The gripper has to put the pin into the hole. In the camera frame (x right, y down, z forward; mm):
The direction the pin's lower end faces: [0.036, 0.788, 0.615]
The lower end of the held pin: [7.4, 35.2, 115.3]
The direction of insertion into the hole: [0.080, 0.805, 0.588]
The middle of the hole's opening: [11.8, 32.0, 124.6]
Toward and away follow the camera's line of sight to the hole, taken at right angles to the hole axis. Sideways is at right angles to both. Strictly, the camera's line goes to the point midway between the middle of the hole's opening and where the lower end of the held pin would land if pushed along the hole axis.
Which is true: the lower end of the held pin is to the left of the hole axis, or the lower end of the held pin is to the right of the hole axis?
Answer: Left
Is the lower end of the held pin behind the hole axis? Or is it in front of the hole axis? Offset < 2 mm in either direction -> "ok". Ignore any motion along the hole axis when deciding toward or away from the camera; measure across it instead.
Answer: In front
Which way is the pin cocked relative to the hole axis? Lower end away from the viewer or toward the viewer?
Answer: Away
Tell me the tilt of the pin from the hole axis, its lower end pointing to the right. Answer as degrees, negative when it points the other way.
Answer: -3
